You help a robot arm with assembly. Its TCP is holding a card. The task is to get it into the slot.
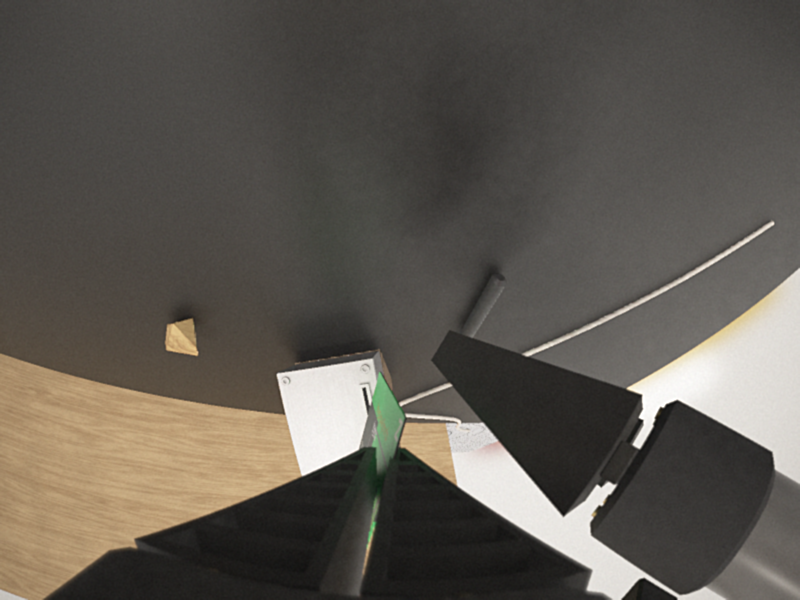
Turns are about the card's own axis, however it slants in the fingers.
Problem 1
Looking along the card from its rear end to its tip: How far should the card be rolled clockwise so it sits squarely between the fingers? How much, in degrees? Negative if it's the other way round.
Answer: -16
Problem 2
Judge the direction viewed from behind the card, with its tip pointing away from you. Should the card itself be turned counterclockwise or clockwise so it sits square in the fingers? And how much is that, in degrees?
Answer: counterclockwise, 16 deg
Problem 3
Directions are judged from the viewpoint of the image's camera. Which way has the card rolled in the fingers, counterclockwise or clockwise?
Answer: clockwise
